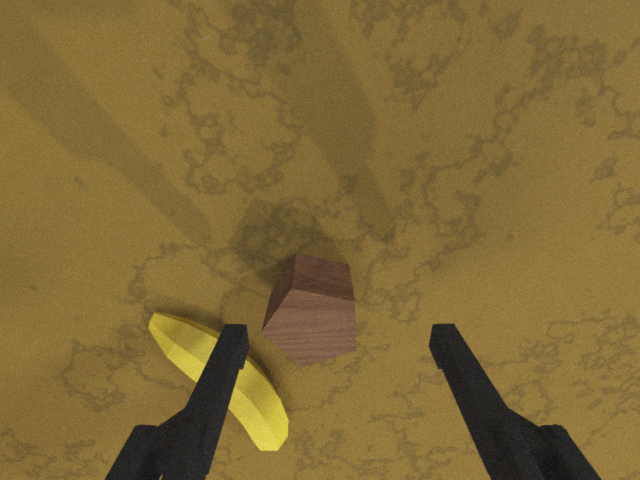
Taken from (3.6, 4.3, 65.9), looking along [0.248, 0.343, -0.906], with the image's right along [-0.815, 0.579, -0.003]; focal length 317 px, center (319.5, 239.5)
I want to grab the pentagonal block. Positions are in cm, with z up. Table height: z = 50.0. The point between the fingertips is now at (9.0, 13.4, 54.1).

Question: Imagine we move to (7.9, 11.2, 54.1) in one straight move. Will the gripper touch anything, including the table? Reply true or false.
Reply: false

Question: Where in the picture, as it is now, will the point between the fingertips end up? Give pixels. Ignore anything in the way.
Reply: (330, 293)

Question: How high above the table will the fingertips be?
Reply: 4.1 cm

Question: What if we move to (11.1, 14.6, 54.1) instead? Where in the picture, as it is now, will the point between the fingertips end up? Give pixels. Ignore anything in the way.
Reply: (316, 368)

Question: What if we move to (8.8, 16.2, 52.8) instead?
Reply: (369, 350)

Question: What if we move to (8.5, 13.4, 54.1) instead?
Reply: (346, 331)

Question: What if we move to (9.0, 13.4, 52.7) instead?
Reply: (337, 317)
